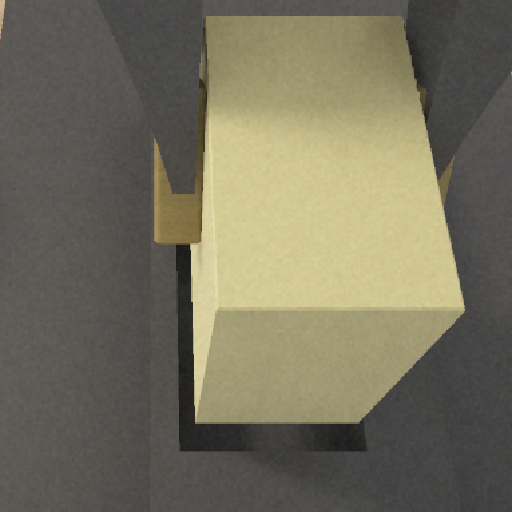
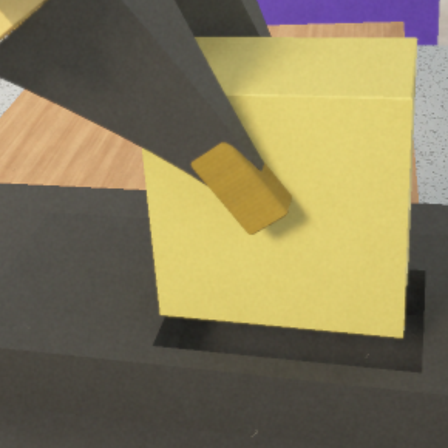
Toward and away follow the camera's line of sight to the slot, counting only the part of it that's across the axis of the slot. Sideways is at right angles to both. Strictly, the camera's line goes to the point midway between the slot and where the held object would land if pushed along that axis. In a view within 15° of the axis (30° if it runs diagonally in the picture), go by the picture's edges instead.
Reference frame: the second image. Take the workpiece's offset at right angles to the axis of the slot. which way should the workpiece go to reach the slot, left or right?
right
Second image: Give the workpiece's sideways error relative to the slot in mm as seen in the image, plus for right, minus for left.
-1.2 mm
